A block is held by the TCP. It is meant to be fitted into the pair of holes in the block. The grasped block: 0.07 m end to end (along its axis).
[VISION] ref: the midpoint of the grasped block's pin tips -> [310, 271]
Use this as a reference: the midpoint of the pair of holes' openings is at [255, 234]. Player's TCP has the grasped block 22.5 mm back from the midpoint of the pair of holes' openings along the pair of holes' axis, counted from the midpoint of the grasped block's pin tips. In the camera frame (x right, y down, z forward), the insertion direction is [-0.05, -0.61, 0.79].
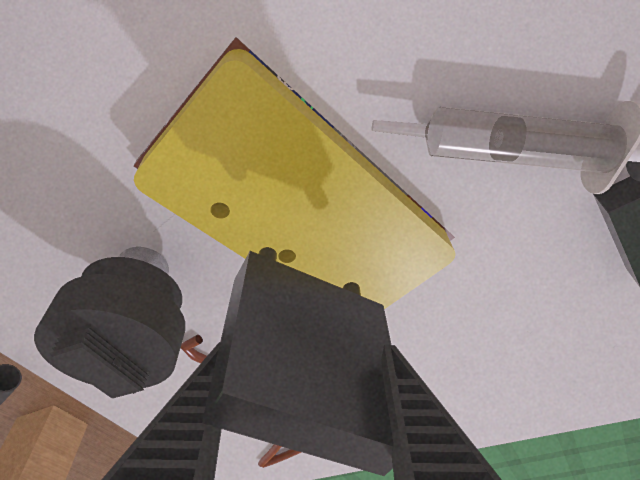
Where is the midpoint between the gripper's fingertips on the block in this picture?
[306, 350]

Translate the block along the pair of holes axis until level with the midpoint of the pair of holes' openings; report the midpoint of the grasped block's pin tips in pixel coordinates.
[308, 235]

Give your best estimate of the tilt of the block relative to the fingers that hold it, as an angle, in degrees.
7 degrees

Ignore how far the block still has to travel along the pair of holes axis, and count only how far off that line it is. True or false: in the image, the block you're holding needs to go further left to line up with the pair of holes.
True

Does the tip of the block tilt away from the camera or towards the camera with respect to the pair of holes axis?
away

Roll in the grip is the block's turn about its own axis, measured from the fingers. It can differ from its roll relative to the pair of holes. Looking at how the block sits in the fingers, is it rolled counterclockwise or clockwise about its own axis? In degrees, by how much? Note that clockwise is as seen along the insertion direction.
clockwise, 26 degrees

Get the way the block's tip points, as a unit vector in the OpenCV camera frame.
[-0.01, -0.55, 0.83]

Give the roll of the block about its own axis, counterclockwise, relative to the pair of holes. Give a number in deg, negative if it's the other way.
16

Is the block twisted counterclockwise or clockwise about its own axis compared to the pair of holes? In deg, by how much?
counterclockwise, 16 degrees
